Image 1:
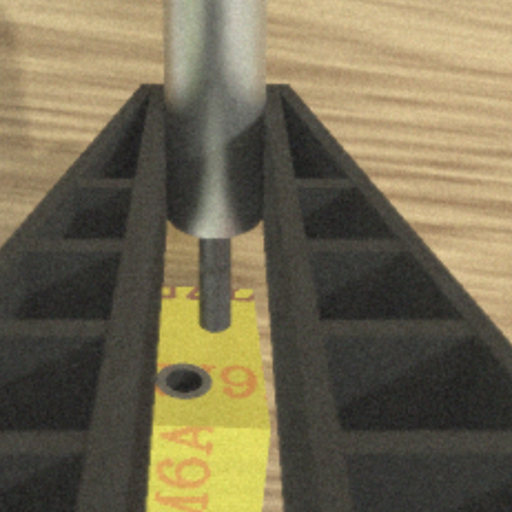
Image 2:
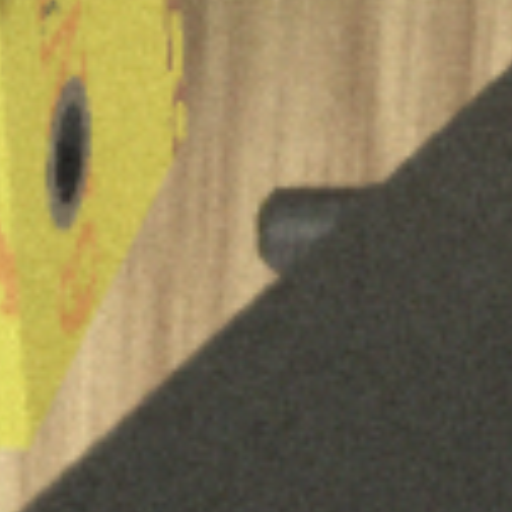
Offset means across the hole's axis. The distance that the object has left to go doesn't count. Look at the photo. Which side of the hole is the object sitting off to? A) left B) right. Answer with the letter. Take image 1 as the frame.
B
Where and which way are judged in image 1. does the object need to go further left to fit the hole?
yes
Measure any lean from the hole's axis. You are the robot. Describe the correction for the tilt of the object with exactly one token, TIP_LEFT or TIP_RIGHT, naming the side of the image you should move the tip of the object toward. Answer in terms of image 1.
TIP_LEFT
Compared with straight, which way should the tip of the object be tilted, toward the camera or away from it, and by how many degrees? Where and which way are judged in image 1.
Toward the camera, 3°
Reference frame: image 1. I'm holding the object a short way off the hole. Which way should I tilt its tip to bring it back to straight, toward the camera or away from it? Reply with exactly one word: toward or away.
toward
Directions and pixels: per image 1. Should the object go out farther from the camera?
Yes
